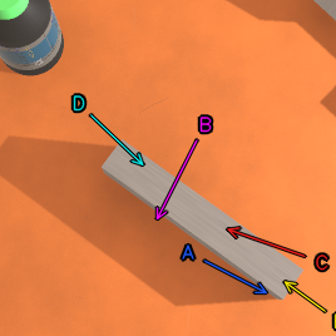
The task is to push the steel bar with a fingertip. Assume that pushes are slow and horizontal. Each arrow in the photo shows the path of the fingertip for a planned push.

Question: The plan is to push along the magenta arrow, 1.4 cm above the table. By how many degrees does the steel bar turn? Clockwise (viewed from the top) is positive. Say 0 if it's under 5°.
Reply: -26

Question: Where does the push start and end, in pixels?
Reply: From [196, 140] to [157, 218]
